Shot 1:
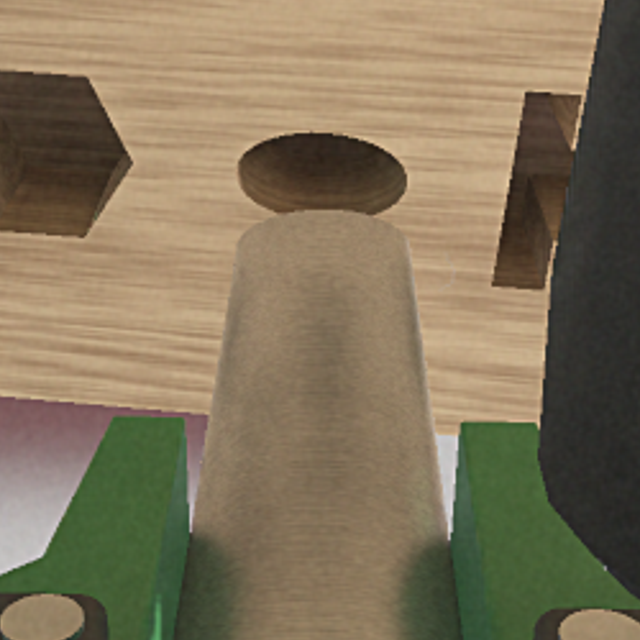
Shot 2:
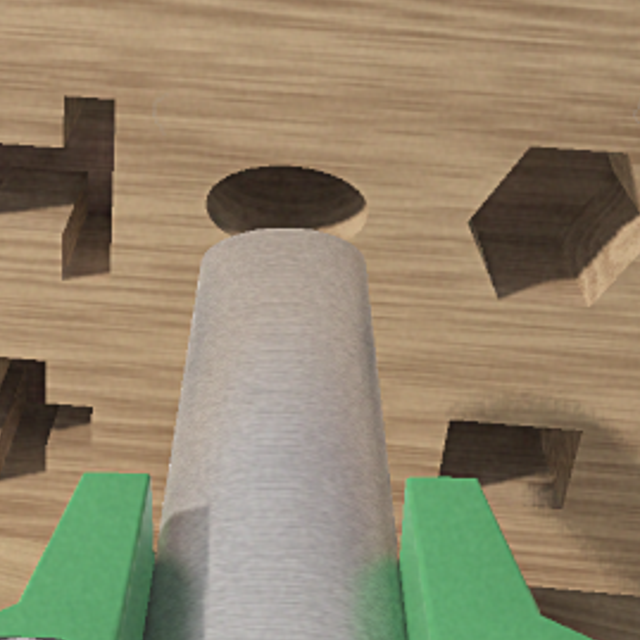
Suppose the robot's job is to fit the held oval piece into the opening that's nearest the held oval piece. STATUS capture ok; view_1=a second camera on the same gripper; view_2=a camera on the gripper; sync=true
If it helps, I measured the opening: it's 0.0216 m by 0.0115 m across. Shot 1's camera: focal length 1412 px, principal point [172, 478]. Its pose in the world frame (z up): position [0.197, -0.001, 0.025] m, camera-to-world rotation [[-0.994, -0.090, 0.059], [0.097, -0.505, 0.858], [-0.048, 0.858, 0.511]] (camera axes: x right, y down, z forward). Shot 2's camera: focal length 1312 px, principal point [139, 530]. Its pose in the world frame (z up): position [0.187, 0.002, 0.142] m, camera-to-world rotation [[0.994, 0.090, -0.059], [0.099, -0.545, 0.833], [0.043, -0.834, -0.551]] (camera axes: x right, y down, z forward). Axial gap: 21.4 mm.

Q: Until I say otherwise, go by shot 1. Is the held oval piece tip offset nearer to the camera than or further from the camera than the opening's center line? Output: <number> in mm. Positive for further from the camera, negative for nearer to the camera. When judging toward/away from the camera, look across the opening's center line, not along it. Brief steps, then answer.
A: Shot 1: leading end at [322, 246], opening at [321, 177]
Shot 2: leading end at [282, 262], opening at [286, 208]
Let g be the gap along the axis, d the offset away from shot 1's camera, and s the offset to the right in shot 1
s ≈ 0.3 mm
In shot 1 it looks 7.6 mm out along the axis: 0.32 g + 0.95 d = 7.6
In shot 2 it looks 6.2 mm out along the axis: 0.33 g - 0.94 d = 6.2
Solving: g = 21.2 mm, d = 0.9 mm
Final answer: +0.9

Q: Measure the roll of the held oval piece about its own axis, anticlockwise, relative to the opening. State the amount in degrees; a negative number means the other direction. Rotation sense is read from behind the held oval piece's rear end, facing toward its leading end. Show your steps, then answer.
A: Across its leading end, its midline runs from [248, 246] to [398, 246]
Matched to the opening, that would run from [248, 240] to [397, 252]
So it's rolled about 5° anticlockwise
Final answer: +5

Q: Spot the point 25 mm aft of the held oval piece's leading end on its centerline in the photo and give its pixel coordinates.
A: [321, 336]

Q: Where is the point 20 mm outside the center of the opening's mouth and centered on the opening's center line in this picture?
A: [320, 234]

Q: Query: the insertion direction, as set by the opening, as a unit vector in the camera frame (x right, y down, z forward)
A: [0.10, -0.51, 0.86]

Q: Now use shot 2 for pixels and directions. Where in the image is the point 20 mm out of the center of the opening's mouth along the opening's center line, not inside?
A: [285, 265]

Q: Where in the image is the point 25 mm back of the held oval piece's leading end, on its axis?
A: [280, 355]

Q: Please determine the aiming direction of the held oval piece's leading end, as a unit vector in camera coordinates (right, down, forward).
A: [0.10, -0.55, 0.83]

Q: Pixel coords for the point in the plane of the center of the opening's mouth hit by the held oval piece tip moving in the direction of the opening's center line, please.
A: [284, 202]

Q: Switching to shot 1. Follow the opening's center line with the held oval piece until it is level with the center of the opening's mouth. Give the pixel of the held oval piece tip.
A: [323, 184]
